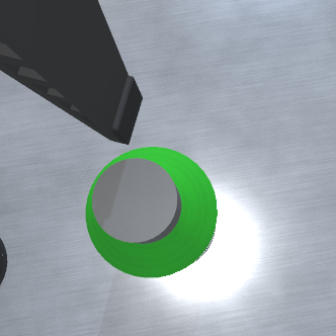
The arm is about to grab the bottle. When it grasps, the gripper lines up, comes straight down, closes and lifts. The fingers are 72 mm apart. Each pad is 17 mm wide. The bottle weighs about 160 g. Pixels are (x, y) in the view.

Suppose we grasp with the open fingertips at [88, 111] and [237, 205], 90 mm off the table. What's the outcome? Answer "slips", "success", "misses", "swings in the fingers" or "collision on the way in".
slips
